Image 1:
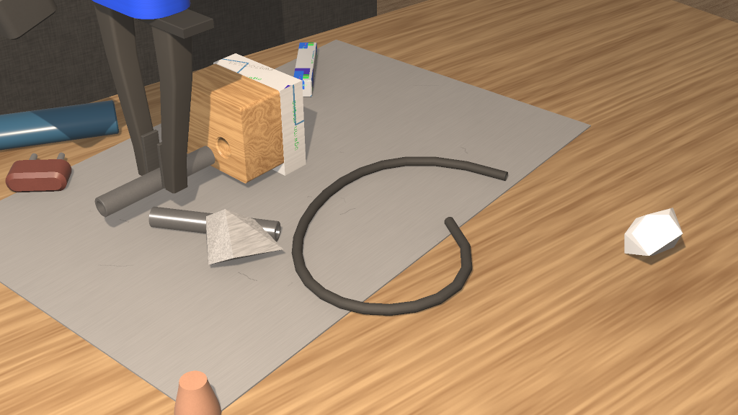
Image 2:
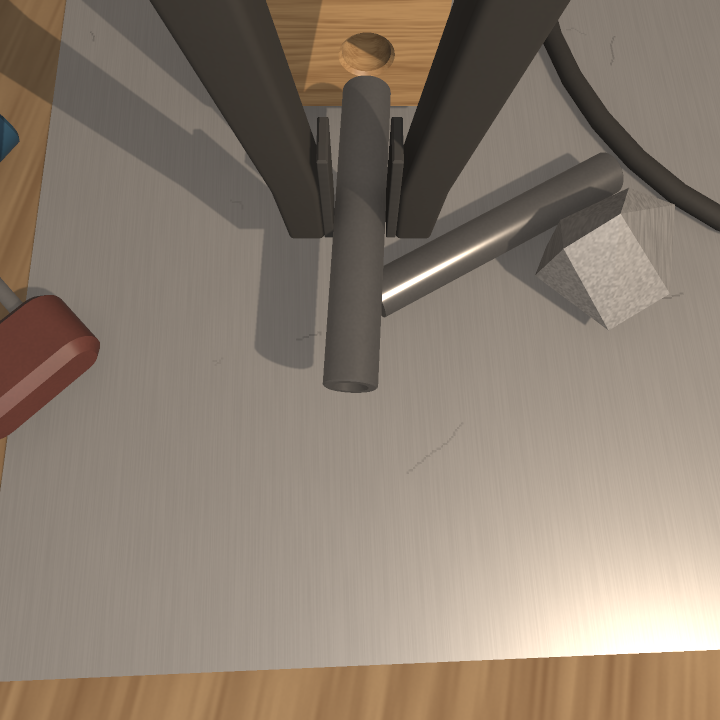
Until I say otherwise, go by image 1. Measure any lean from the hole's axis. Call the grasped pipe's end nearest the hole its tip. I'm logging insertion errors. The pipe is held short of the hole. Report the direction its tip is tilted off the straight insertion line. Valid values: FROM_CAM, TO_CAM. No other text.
TO_CAM

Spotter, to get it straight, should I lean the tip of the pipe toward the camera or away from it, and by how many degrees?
Away from the camera, 3°
